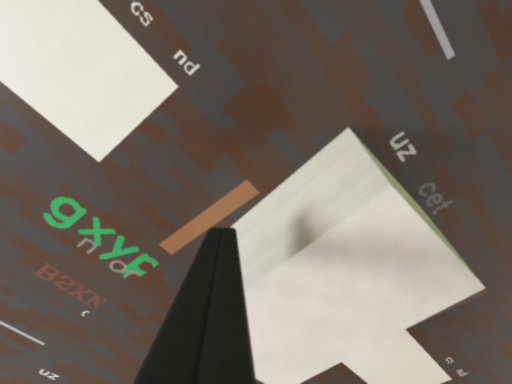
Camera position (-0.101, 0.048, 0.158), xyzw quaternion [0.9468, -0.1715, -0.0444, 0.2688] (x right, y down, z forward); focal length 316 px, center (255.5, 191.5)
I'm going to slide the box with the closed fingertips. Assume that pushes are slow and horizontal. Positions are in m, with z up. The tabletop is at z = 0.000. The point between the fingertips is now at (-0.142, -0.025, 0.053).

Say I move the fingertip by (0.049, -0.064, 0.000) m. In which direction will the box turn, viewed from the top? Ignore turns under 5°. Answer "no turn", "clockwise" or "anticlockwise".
clockwise

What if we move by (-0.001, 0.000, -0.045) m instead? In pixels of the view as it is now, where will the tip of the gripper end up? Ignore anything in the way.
(228, 178)

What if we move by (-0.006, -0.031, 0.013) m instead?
(237, 305)

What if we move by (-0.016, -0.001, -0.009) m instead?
(192, 230)

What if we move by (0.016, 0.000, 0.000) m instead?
(259, 219)

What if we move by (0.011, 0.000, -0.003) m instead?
(247, 219)

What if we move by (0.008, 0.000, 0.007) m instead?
(239, 235)

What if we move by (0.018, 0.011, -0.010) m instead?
(253, 185)

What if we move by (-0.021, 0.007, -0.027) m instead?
(182, 197)
